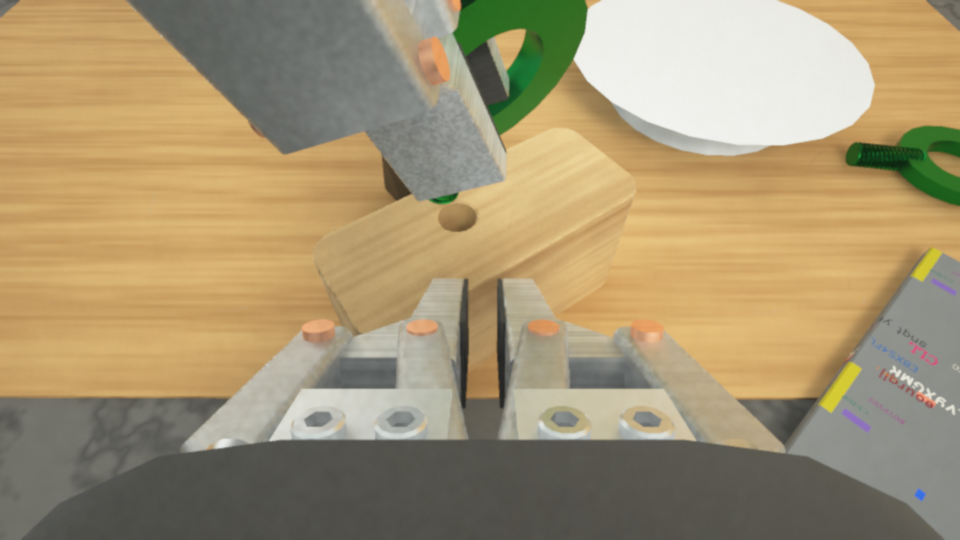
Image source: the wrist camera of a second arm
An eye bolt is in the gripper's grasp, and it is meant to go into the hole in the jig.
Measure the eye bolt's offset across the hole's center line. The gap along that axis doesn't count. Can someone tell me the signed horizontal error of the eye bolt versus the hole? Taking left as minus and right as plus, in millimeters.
-4 mm
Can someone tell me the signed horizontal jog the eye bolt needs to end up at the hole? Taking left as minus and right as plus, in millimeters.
+4 mm
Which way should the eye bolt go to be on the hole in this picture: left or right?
right
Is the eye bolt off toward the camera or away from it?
away
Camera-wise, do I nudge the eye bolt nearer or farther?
nearer
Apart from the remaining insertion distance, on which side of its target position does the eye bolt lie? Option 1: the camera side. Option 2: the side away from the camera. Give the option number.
2
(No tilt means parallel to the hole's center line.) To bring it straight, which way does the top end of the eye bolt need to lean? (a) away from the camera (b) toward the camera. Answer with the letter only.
a
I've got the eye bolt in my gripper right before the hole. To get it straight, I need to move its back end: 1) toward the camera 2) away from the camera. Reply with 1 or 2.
2
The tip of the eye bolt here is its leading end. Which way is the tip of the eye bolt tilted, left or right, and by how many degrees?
Left, 15 degrees
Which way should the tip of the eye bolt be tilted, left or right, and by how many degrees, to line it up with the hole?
Right, 15 degrees
